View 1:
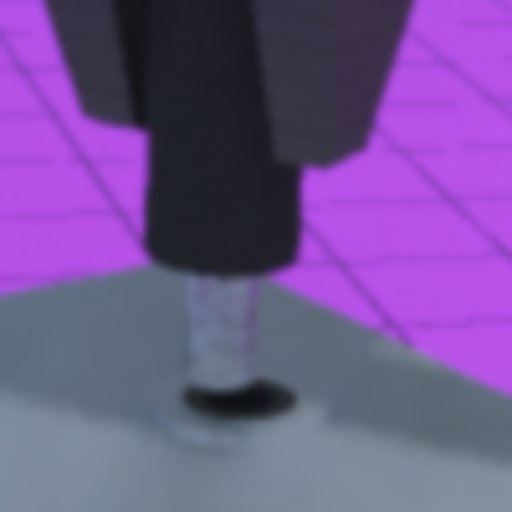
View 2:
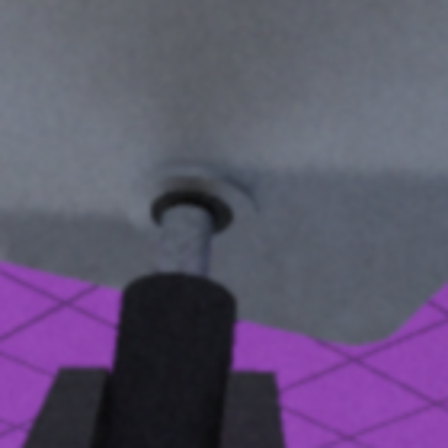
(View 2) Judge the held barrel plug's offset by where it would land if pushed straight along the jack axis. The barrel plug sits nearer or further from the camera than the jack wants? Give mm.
Nearer, 3.2 mm.
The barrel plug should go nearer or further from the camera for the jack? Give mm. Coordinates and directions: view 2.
Further, 3.2 mm.
